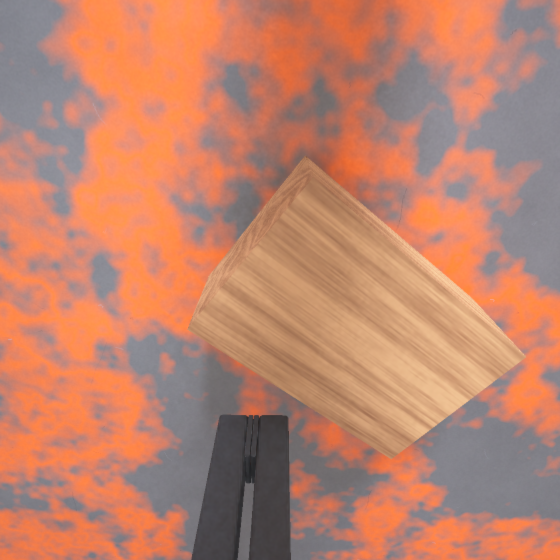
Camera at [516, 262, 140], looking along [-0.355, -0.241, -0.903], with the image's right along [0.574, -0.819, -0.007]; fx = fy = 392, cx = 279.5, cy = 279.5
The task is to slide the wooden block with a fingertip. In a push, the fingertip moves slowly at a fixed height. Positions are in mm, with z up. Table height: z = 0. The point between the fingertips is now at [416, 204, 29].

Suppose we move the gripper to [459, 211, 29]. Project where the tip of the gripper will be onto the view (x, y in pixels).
[307, 341]

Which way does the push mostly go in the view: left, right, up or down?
up

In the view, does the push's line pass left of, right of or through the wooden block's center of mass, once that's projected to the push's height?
Left of it

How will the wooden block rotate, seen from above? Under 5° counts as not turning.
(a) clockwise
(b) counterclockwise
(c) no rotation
a
